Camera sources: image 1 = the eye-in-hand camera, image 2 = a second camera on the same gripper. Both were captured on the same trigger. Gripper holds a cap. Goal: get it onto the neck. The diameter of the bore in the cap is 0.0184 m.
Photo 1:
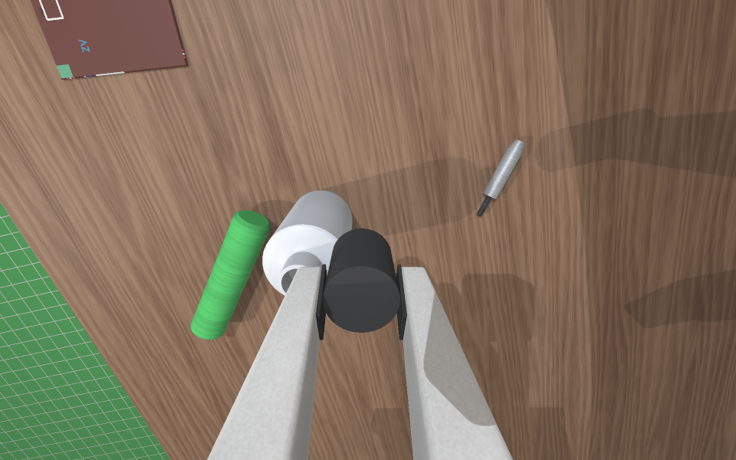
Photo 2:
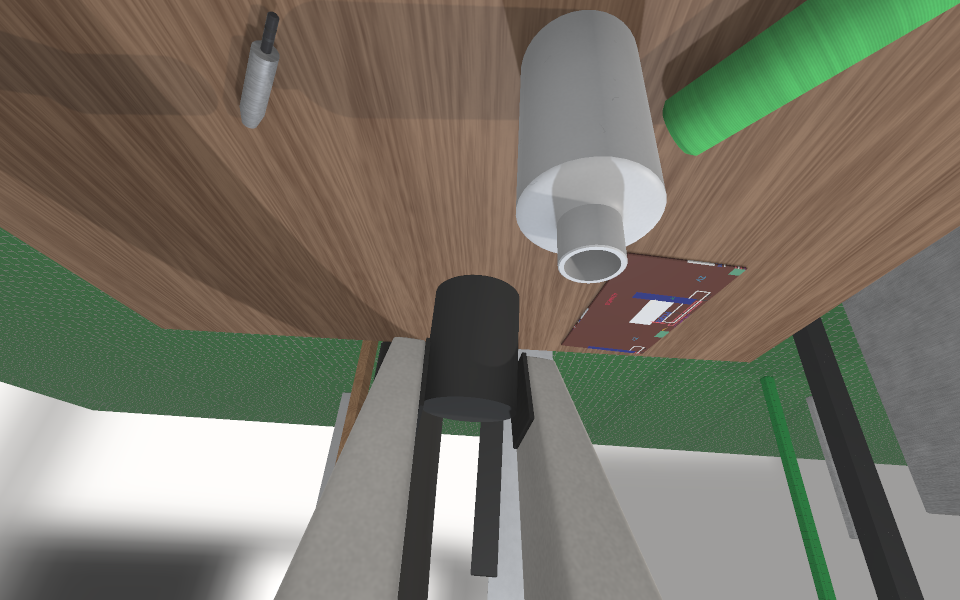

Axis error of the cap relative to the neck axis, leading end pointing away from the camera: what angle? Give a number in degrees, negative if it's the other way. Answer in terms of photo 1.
0.0
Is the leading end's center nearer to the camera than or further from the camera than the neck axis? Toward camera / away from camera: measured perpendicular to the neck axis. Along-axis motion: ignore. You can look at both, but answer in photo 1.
Nearer
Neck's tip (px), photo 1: [298, 283]
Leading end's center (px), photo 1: [361, 255]
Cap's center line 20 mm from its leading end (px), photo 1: [361, 282]
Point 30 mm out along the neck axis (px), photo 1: [280, 331]
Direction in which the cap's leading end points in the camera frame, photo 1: [-0.02, -0.35, 0.94]
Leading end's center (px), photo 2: [477, 296]
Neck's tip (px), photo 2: [592, 266]
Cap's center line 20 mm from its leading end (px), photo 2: [471, 368]
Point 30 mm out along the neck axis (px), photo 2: [600, 381]
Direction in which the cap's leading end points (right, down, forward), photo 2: [0.07, -0.87, 0.49]
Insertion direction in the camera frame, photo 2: [0.07, -0.87, 0.49]
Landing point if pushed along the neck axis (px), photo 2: [479, 279]
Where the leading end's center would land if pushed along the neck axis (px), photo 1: [361, 249]
